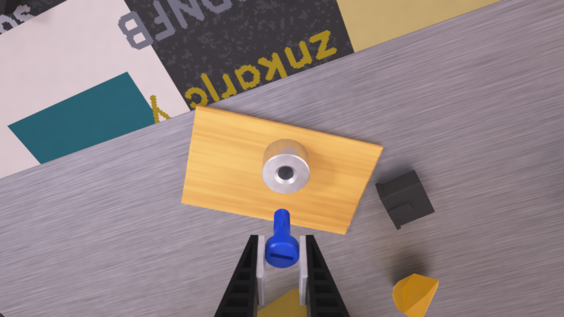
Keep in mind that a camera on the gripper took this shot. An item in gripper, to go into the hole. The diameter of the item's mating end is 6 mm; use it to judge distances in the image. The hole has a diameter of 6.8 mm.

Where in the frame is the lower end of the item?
(281, 214)
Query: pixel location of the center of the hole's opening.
(285, 175)
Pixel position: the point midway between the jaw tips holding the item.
(281, 249)
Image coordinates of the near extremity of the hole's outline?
(285, 168)
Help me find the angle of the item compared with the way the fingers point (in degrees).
6°
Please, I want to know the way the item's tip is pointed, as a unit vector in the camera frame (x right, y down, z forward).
[0.00, -0.51, 0.86]
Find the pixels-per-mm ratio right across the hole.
2.4
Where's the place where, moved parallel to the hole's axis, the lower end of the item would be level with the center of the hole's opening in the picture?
(281, 177)
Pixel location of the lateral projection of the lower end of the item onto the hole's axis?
(286, 211)
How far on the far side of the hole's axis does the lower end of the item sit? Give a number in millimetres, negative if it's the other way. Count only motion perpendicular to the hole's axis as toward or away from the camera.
1.4
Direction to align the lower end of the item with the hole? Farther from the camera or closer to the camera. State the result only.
closer
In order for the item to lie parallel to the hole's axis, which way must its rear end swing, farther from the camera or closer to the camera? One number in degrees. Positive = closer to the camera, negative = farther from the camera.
-1
